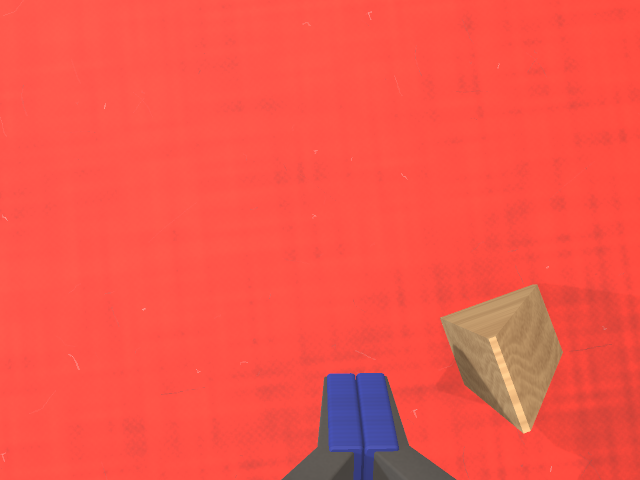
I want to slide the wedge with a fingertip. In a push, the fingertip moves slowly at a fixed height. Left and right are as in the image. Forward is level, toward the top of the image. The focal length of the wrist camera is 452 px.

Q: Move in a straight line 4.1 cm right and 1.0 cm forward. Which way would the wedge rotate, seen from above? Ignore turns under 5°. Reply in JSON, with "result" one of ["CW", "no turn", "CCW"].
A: {"result": "no turn"}

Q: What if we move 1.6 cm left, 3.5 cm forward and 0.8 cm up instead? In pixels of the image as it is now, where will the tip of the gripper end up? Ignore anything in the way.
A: [302, 279]

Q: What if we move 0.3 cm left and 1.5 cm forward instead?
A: [345, 346]

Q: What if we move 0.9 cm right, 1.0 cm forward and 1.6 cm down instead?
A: [377, 354]

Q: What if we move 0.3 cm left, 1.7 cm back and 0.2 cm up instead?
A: [345, 457]
